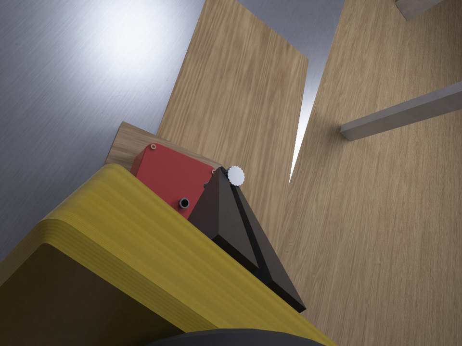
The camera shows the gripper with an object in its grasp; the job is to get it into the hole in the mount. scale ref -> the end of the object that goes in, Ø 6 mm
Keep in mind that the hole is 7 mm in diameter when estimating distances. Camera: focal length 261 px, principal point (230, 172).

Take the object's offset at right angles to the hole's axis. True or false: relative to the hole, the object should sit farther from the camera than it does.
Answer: False
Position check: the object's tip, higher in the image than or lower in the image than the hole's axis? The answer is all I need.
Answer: higher
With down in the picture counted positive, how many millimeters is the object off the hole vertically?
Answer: -9.7 mm
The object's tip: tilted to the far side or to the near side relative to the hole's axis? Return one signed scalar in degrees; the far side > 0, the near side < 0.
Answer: -3
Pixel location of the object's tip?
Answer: (206, 186)
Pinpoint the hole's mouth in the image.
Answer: (184, 203)
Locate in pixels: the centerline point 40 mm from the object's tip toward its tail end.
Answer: (234, 176)
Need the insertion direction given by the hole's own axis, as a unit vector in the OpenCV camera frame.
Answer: [-0.53, 0.17, 0.83]
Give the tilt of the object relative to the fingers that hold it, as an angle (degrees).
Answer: 48 degrees
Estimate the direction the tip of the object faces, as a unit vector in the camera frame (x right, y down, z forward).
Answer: [-0.56, 0.21, 0.80]
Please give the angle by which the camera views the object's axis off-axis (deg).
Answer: 31 degrees
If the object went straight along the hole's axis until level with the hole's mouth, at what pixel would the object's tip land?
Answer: (191, 190)
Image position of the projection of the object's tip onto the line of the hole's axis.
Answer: (199, 200)
